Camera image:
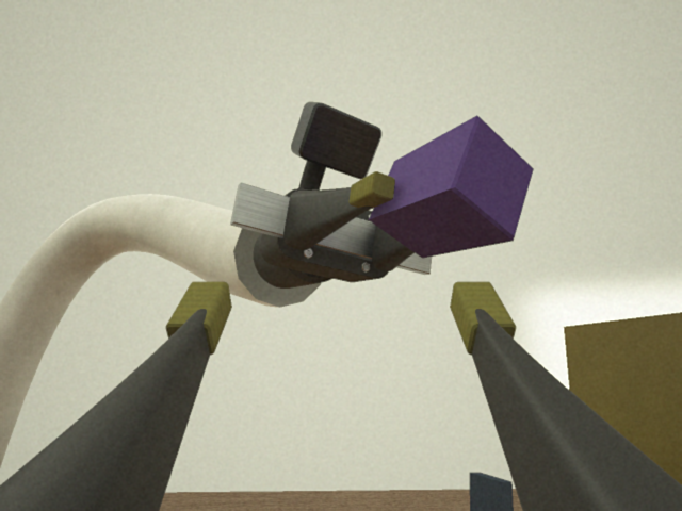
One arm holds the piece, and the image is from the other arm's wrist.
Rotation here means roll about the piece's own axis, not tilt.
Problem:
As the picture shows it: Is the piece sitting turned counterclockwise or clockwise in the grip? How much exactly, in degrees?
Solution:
17° clockwise
